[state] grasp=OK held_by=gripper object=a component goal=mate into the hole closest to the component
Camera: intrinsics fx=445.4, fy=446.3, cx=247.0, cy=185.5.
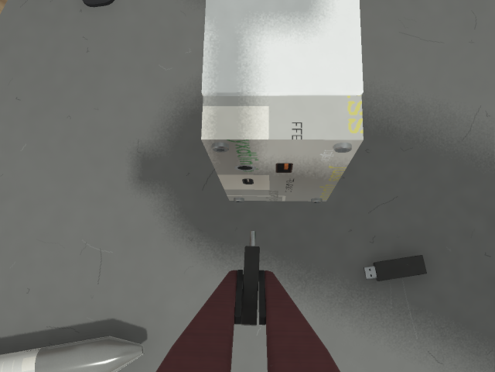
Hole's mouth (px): [248, 181]
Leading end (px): [253, 232]
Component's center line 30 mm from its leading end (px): [249, 304]
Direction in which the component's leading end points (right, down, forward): [0.05, -0.94, 0.33]
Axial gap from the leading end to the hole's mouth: 22 mm
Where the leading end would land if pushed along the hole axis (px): [253, 183]
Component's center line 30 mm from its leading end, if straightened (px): [251, 305]
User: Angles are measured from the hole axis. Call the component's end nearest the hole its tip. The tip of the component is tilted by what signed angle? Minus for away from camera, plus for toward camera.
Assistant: -6°
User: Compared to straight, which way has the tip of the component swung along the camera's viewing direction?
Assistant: Away from the camera
